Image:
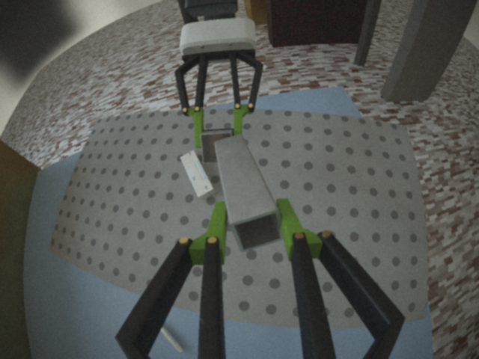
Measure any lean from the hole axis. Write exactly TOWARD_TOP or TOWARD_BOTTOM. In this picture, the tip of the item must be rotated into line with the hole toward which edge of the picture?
TOWARD_BOTTOM

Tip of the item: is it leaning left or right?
Left.

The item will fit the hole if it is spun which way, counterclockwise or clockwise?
clockwise

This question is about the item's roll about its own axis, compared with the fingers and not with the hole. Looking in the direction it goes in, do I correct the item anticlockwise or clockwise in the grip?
clockwise

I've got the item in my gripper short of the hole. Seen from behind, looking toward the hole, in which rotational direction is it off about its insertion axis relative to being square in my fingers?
Counter-clockwise

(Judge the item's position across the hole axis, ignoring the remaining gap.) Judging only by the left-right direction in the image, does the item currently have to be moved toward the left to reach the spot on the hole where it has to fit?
Yes

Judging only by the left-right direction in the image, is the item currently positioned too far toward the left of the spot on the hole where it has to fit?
No
